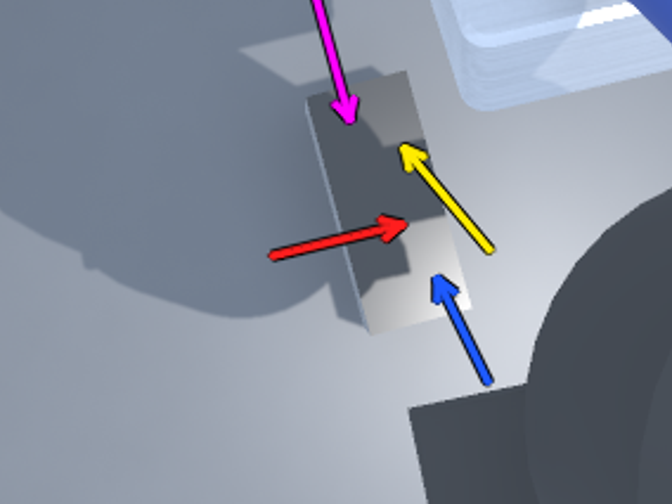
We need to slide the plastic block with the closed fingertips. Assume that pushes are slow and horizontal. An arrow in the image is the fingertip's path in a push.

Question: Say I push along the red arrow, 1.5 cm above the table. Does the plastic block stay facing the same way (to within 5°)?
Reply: No
